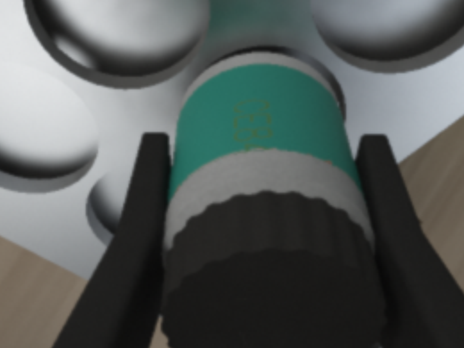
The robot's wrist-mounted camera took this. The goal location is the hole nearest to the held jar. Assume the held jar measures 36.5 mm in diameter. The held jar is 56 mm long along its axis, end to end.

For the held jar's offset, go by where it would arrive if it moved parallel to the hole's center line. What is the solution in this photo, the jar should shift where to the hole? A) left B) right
B
